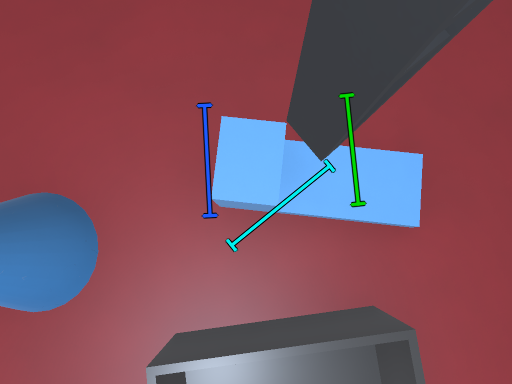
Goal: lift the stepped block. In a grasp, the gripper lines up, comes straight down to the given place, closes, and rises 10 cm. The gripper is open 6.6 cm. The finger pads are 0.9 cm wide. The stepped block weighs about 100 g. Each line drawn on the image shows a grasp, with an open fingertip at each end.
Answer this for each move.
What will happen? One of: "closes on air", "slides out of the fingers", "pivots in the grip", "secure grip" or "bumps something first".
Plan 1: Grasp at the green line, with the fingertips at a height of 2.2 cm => closes on air
